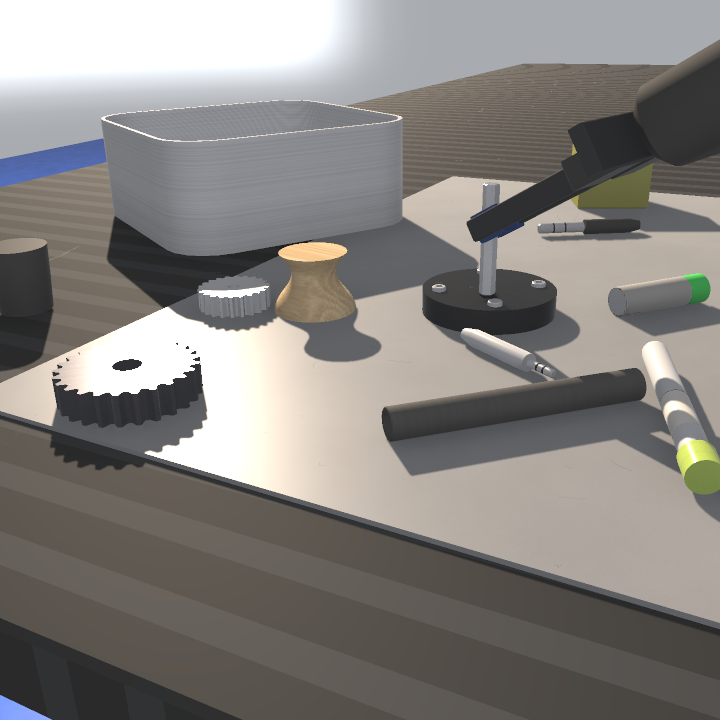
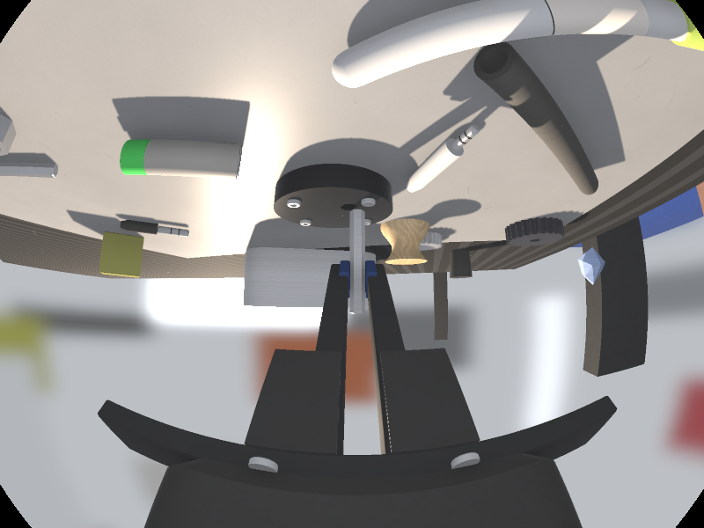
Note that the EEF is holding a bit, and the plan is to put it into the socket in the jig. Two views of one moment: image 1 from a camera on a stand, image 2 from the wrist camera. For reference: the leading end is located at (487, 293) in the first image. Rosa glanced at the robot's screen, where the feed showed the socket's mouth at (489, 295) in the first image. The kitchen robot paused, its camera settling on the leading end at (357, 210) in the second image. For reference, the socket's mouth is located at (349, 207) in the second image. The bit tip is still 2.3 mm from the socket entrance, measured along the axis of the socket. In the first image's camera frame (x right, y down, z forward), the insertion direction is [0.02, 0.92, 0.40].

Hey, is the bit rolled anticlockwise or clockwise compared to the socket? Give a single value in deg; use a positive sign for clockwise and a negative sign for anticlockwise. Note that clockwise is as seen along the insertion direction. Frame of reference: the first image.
0
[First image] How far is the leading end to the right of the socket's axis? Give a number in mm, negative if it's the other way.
-1
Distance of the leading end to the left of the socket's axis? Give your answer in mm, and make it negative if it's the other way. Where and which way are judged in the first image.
+1
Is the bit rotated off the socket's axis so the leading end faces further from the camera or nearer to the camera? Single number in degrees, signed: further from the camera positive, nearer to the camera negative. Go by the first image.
0
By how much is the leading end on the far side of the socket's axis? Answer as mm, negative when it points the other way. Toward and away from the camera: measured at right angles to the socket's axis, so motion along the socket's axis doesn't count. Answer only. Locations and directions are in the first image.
-4
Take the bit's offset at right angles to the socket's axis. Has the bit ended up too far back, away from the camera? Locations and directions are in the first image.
No
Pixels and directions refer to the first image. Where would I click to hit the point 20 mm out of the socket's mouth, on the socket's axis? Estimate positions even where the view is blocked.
(491, 254)
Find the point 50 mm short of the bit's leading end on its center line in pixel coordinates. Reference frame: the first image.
(491, 186)
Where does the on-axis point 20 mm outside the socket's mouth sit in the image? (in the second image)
(349, 245)
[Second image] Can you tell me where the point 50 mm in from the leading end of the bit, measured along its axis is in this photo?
(357, 310)
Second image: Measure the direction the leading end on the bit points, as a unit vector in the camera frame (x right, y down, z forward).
[0.00, -0.99, 0.14]
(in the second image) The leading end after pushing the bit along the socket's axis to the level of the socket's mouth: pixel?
(357, 206)
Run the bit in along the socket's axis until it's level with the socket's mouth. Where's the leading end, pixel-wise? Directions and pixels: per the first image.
(486, 298)
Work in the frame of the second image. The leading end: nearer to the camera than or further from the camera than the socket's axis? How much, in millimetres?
Nearer, 1 mm
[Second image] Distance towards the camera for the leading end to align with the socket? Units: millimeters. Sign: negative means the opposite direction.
-1
